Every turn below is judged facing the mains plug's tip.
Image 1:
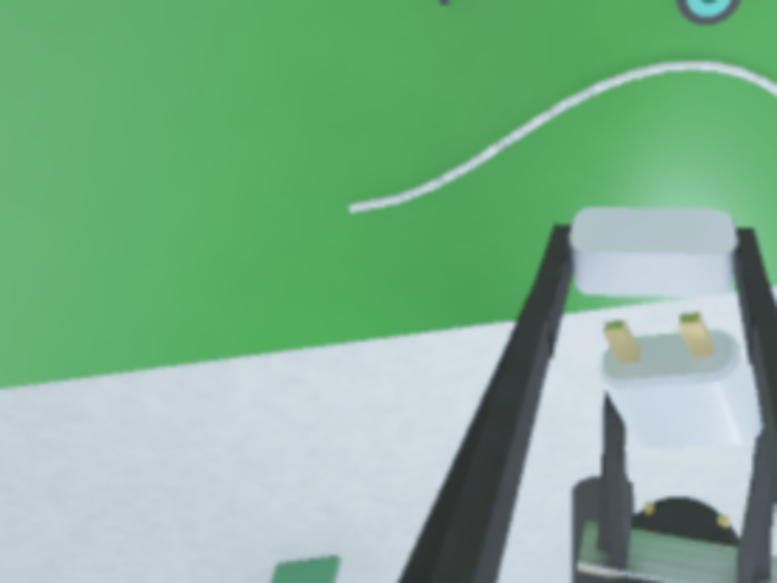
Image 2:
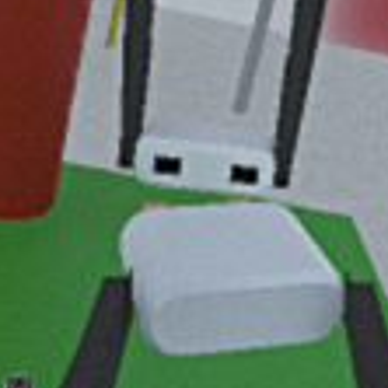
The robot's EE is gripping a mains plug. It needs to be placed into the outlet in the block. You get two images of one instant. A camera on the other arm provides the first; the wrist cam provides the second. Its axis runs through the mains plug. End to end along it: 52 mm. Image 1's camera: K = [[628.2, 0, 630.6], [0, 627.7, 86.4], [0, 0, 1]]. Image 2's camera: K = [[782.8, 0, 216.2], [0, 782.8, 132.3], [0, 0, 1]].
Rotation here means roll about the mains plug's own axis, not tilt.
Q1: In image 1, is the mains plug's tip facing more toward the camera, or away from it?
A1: toward
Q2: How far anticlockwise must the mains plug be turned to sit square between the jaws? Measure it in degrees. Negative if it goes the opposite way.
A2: -3
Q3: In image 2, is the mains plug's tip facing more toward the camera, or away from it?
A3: away
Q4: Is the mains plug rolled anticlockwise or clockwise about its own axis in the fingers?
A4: anticlockwise
